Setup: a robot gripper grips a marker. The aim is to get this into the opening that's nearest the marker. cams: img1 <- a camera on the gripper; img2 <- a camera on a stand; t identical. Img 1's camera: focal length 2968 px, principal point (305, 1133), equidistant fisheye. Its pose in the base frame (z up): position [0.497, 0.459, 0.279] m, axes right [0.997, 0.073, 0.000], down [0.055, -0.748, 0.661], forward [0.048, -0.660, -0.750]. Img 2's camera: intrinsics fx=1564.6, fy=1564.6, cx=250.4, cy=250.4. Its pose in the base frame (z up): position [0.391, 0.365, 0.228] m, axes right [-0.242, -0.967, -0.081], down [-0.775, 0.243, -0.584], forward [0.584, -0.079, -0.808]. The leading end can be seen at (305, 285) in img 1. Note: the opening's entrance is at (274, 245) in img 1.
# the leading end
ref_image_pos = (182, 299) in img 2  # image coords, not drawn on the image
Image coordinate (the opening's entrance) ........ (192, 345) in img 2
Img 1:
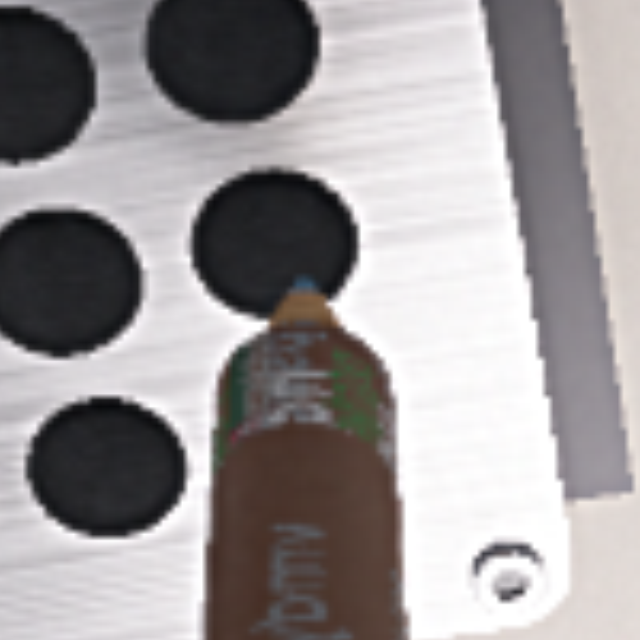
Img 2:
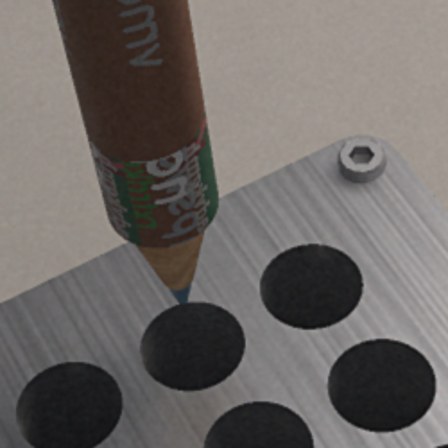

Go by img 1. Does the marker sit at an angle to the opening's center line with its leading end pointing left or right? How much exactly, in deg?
0.0°

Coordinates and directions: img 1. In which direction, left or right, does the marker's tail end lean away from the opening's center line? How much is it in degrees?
0.0°
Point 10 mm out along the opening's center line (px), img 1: (273, 297)
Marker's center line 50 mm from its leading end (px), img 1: (305, 610)
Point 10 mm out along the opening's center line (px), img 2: (183, 302)
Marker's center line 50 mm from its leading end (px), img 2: (125, 25)
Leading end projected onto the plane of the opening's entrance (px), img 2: (189, 330)
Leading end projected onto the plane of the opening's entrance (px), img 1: (305, 248)
